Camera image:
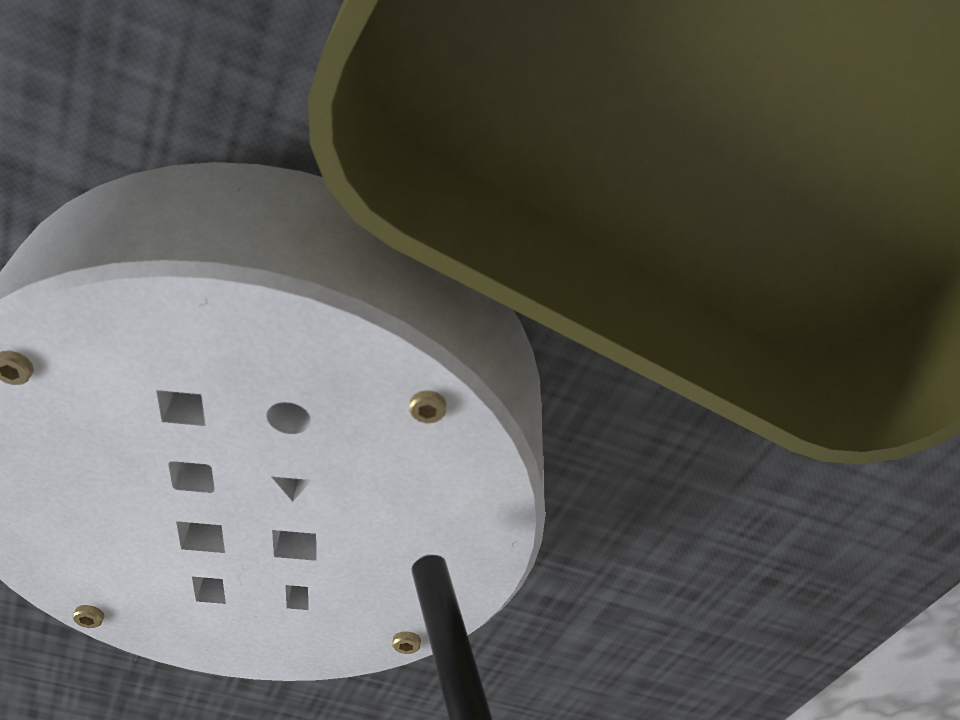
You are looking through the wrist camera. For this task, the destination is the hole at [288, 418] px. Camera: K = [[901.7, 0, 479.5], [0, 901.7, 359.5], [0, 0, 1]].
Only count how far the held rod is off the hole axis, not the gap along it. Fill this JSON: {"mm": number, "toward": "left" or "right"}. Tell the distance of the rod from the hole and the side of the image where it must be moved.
{"mm": 23.0, "toward": "left"}
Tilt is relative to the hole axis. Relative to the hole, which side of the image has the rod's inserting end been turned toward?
Left
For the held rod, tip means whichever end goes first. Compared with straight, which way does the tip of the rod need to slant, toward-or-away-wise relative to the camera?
Toward the camera
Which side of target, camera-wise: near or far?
Far.
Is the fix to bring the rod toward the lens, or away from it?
Toward the lens, 17.7 mm.
